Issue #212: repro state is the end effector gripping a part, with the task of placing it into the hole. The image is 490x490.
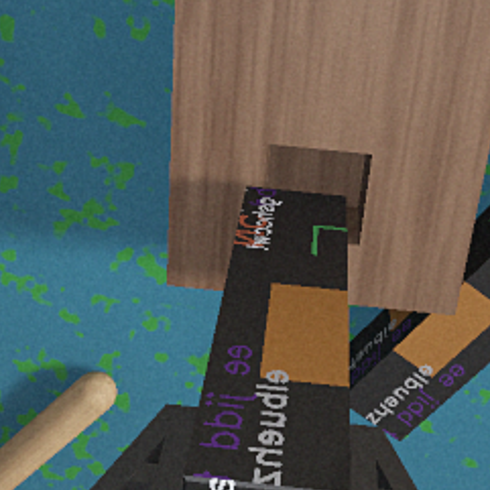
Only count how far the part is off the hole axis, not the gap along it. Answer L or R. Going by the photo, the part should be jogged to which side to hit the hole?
R
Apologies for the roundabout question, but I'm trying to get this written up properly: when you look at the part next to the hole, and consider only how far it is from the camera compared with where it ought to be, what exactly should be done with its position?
Move it closer to the camera
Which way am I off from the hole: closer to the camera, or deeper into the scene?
Deeper into the scene.
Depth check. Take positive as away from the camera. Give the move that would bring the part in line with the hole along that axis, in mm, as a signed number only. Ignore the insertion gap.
-6.7
